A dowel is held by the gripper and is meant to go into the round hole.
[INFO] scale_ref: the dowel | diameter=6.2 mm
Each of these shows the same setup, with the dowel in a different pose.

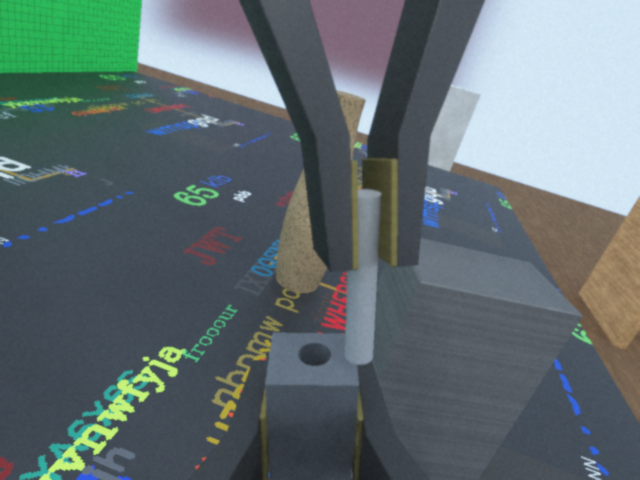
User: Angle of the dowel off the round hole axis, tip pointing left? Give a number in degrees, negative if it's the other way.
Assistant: -2

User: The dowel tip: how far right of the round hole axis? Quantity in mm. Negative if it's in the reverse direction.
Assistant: 10

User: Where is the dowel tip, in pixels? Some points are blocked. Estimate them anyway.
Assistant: (358, 355)

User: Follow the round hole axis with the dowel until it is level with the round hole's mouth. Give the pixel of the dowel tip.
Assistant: (358, 357)

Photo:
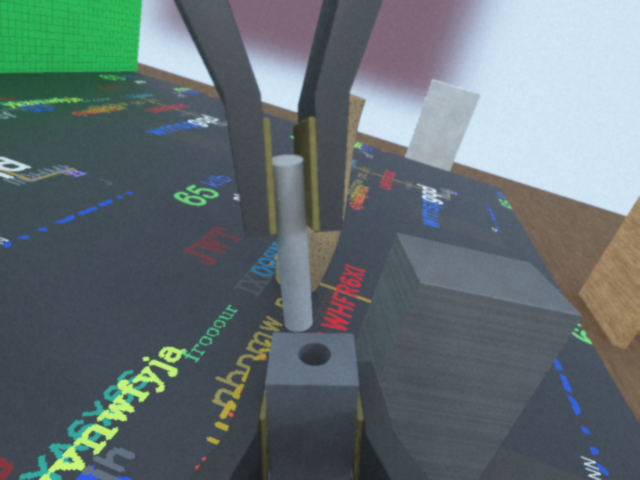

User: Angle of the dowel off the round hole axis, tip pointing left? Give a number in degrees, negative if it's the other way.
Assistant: -3

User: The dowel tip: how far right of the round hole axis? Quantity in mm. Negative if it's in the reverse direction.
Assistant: -4

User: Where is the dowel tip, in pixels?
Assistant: (298, 322)

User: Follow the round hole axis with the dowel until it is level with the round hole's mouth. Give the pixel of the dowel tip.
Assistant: (298, 346)

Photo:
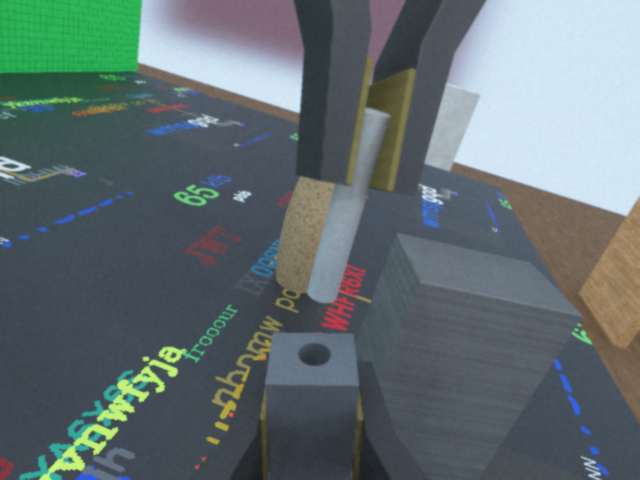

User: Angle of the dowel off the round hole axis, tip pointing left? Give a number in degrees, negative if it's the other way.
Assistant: 12

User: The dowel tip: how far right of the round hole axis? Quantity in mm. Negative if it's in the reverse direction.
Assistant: 1

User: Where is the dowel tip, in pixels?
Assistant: (321, 294)

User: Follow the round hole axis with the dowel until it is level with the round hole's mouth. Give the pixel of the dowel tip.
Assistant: (319, 356)

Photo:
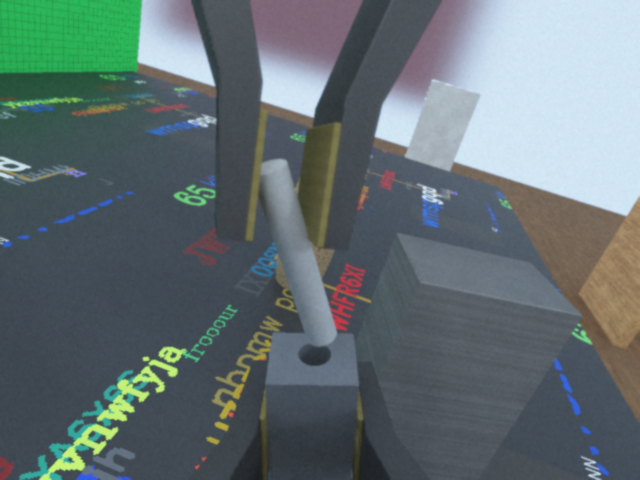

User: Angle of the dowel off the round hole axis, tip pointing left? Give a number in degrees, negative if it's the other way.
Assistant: -15

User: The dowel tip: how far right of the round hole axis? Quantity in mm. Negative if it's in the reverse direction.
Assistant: 1

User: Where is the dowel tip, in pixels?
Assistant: (322, 335)

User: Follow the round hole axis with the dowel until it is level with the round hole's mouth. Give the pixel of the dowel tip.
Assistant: (320, 370)

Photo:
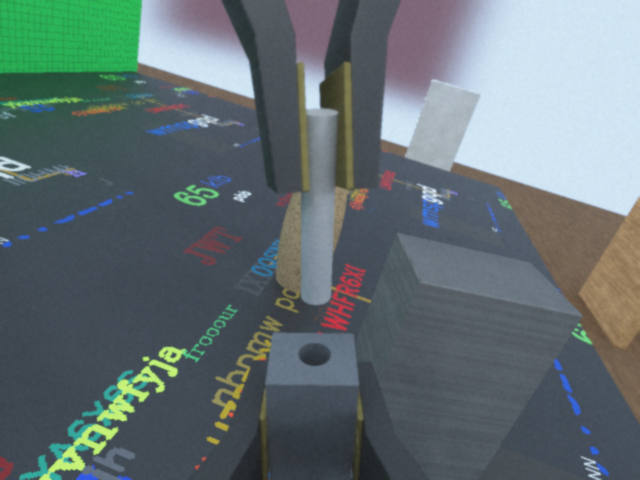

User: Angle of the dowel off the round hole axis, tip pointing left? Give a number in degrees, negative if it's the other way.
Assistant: 0

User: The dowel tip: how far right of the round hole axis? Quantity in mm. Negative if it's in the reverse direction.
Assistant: 0

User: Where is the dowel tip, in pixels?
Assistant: (315, 295)

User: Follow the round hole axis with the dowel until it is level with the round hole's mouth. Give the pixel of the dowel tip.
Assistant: (314, 354)

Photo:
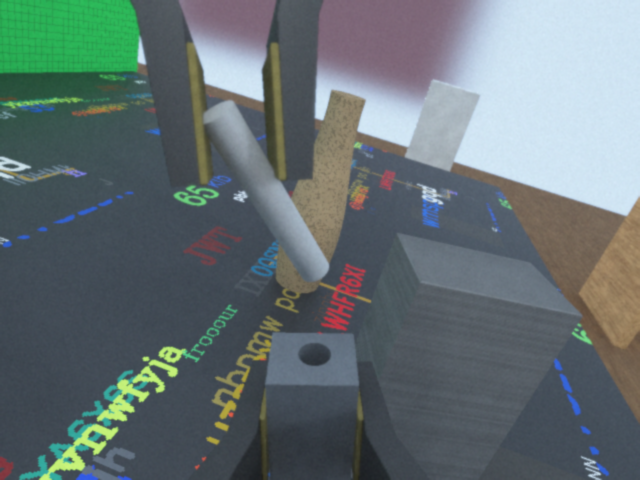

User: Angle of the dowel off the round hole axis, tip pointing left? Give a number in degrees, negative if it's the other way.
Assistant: -25

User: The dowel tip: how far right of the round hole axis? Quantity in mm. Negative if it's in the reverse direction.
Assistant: 0

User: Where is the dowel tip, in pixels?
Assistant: (315, 270)

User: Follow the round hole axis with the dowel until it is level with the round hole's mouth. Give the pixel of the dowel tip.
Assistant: (313, 349)

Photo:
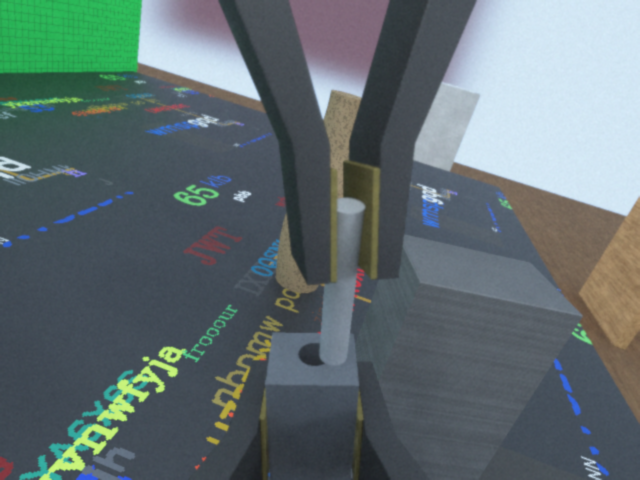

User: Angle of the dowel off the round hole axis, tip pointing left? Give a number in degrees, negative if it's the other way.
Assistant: 2

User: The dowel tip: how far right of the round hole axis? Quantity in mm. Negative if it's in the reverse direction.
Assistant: 4

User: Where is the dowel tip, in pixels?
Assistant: (333, 354)

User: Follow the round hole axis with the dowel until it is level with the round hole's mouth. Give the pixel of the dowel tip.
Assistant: (333, 356)

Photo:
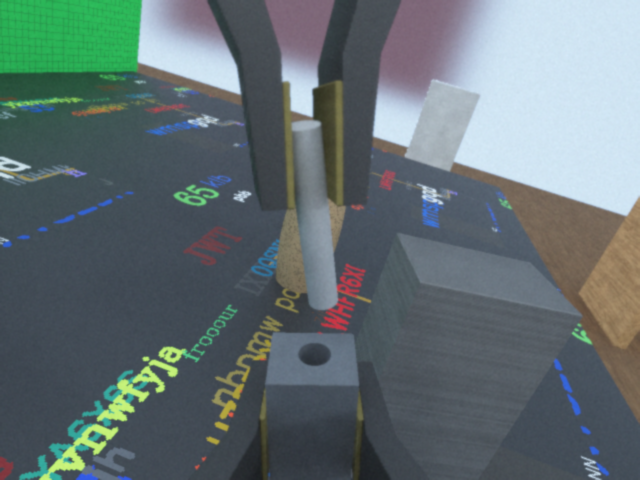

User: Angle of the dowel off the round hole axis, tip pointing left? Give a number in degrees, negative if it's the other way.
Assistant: -7

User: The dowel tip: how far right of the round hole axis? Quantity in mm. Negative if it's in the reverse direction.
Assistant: 2

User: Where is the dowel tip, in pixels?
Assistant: (323, 300)

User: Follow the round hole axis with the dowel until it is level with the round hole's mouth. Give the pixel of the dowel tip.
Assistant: (321, 350)
